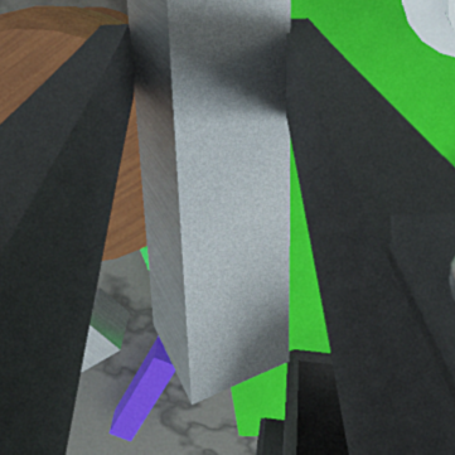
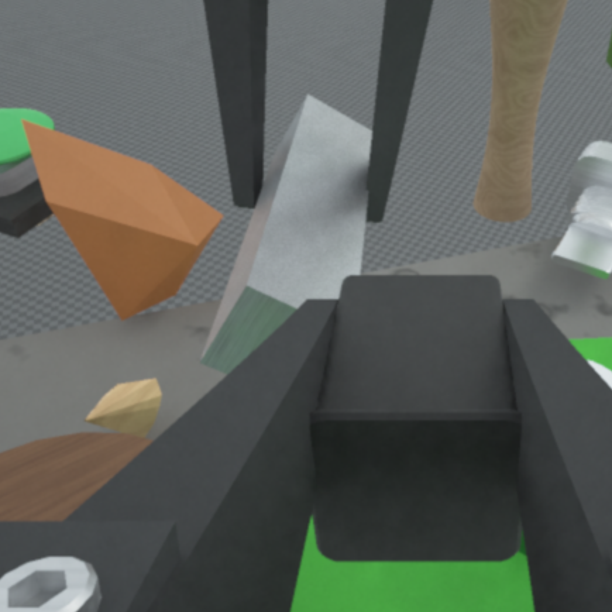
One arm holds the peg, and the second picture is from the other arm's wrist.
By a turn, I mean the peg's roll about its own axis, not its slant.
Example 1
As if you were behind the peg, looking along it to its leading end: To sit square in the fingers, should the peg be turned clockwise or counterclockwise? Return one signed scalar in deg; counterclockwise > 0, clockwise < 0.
-25

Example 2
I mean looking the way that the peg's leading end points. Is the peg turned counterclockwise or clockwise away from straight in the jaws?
counterclockwise

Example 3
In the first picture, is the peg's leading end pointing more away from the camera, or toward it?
away
